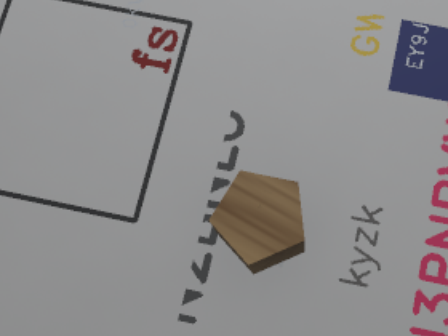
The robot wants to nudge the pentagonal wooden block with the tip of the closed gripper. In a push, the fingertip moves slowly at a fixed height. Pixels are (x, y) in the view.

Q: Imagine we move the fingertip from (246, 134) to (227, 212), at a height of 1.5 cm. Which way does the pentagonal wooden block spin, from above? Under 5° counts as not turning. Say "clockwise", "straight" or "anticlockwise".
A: anticlockwise
